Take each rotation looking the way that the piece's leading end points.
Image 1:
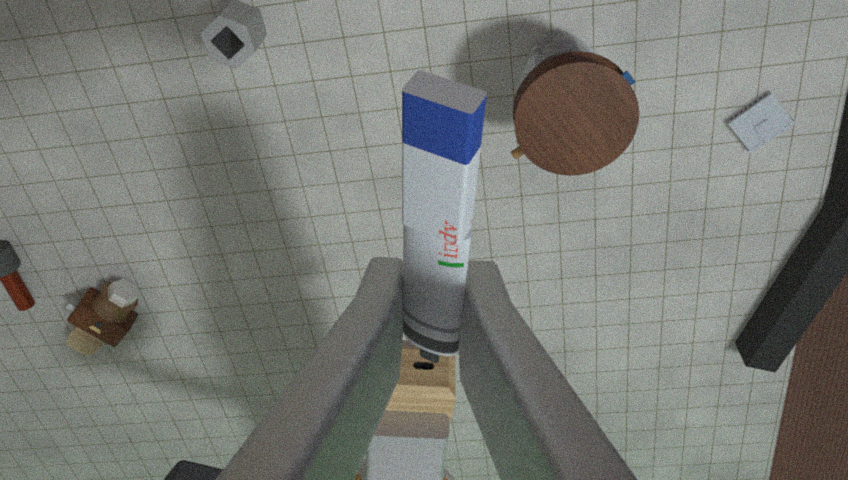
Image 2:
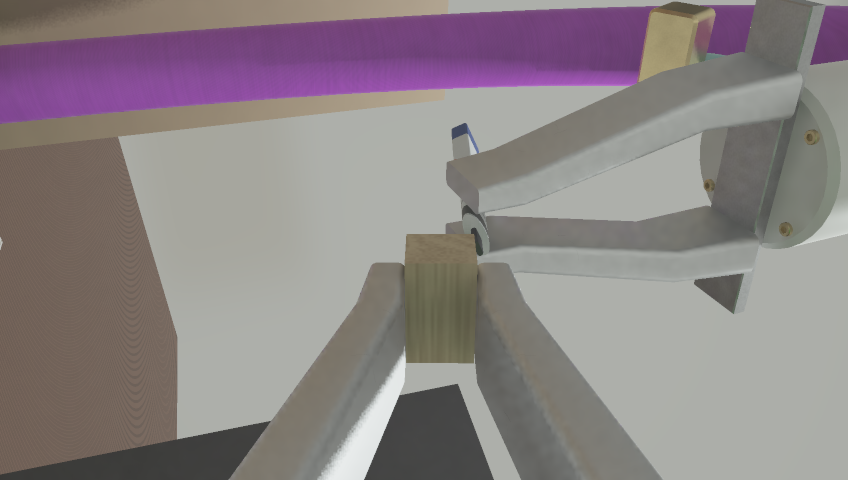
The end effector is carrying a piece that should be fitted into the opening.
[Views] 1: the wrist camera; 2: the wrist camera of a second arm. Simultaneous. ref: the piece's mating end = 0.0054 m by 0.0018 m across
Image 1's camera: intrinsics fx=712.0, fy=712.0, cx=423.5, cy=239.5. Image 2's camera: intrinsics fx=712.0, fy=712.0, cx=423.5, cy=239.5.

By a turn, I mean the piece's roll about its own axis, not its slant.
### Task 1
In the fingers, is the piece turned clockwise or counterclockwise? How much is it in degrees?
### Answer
Clockwise, 24.9°
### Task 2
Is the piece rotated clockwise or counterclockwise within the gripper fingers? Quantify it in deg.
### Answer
Clockwise, 24.9°
